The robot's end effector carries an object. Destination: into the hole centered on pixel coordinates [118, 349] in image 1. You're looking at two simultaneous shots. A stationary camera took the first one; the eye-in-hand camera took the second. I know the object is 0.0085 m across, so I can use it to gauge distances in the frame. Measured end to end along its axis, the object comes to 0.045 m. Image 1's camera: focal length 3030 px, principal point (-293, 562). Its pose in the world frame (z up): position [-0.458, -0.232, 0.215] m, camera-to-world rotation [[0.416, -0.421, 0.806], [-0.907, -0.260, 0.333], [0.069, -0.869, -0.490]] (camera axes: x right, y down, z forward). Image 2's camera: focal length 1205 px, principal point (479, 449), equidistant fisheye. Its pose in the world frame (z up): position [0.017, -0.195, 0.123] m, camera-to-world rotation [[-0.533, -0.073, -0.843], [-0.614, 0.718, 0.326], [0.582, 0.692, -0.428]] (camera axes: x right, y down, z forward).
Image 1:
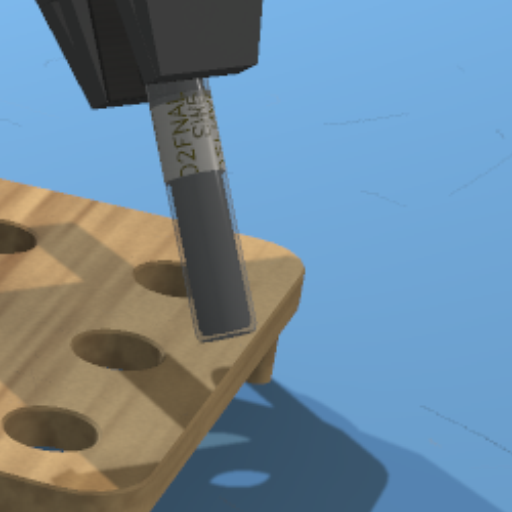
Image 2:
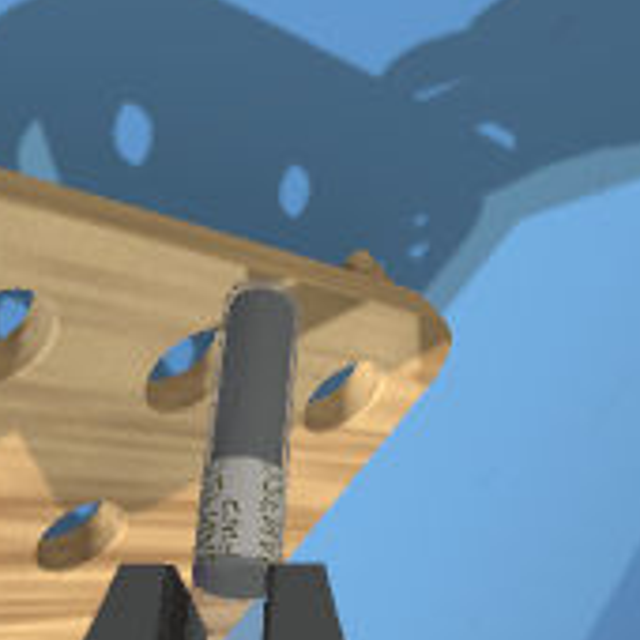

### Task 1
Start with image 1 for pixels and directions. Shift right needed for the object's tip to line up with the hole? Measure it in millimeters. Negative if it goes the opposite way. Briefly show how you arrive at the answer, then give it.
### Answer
Tip at (227, 336), hole at (118, 349)
Gap along the axis ≈ 4.5 mm
Pushed straight in, it lands at (222, 366)
Its miss has a component of 105.8 px right
Scale that way ≈ 7.28 px/mm
Offset = 105.8 / 7.28 = 14.5 mm
Final answer: -14.5

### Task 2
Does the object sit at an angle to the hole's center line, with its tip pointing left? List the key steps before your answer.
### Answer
Tip at (227, 336)
30 mm back along its center line: (184, 123)
If it were straight, that would be at (262, 132)
The difference has a component of 76.9 px left
At about 7.47 px/mm, that's 76.9 / 7.47 = 10.3 mm
Its rear end leans asin(10.3 / 30) = 20° that way, so its tip points right
Final answer: No

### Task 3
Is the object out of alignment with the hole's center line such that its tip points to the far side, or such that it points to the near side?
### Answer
Near side
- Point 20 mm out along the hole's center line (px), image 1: (138, 216)
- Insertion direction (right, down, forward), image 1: [-0.07, 0.87, 0.49]
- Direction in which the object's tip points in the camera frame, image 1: [0.19, 0.98, -0.03]
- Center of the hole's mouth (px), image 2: (195, 373)
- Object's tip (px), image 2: (263, 300)
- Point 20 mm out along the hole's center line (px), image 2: (279, 493)
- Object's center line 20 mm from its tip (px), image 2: (246, 457)
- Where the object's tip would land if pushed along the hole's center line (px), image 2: (243, 275)

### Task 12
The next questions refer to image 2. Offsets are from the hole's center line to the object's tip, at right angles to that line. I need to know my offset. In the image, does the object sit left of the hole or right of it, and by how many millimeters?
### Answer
Right of it, 11.1 mm

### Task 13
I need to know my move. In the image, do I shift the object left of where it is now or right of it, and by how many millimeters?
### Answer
Left of it, 11.1 mm
